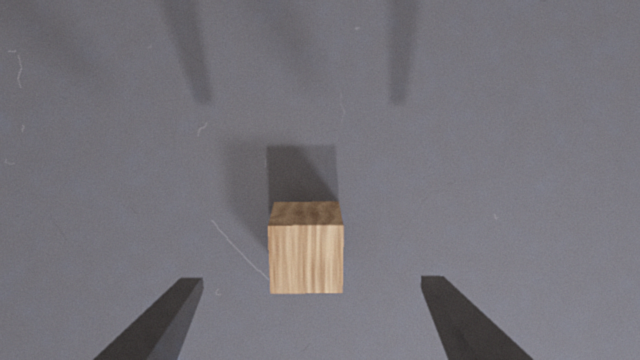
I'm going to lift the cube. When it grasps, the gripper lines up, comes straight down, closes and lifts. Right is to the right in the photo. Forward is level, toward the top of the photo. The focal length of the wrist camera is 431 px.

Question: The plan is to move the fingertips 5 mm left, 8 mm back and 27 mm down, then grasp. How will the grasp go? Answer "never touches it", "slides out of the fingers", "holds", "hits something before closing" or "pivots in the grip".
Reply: never touches it

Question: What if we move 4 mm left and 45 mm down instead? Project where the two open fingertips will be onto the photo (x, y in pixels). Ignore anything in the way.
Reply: [218, 231] and [386, 230]
